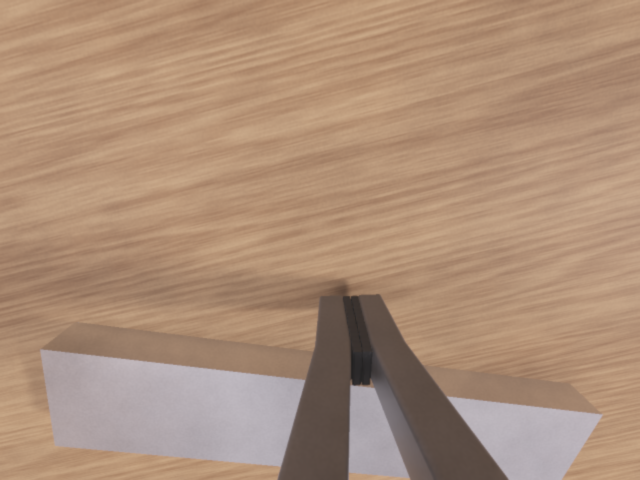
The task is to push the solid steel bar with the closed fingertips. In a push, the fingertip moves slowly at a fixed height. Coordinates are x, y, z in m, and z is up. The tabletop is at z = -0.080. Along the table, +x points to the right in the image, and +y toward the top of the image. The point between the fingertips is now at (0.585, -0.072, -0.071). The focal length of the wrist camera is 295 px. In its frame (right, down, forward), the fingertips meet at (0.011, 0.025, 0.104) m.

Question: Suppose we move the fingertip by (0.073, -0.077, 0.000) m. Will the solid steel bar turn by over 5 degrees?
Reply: Yes
